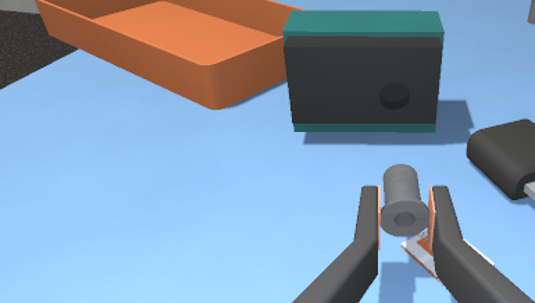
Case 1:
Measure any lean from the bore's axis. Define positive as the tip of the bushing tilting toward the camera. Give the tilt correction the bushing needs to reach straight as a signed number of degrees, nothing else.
-4

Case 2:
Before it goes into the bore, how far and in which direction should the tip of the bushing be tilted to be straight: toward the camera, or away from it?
4° away from the camera
